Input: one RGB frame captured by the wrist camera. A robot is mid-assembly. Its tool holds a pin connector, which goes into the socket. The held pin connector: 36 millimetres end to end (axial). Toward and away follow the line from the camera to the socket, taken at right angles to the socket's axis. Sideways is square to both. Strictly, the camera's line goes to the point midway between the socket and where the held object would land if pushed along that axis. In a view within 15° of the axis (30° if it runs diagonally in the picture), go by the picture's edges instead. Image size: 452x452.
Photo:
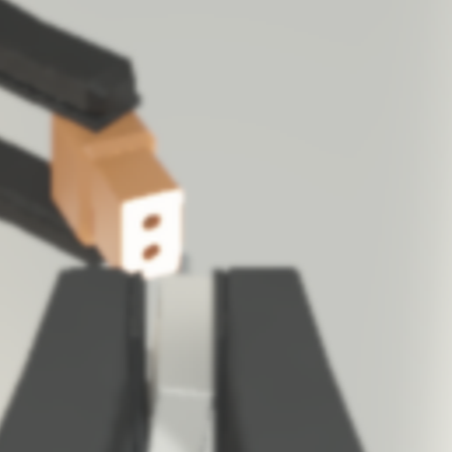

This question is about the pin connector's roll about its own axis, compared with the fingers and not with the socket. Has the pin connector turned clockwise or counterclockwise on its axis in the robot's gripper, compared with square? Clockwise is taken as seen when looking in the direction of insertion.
Clockwise

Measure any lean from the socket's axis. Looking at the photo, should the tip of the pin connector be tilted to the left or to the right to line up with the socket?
To the left.

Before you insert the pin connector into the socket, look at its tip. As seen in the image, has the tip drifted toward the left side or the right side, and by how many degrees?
The right side, 16 degrees

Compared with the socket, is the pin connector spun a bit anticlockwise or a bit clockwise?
clockwise

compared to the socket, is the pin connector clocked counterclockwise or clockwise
clockwise

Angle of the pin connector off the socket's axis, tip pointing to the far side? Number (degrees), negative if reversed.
22

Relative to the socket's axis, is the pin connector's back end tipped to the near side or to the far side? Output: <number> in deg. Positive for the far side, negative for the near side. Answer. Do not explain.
-22

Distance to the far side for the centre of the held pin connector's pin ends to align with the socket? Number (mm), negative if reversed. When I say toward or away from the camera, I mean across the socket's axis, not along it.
0.3

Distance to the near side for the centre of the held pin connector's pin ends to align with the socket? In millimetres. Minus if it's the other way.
-0.3

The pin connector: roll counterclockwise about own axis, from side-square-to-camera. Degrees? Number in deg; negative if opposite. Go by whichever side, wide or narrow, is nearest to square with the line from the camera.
-7
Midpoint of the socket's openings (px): (151, 237)
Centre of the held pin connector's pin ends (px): (181, 277)
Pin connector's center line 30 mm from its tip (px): (179, 403)
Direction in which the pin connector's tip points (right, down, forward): [0.00, -0.53, 0.85]
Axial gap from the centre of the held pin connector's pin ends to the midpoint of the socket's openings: 9.7 mm
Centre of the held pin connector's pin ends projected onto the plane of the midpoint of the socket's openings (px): (151, 235)
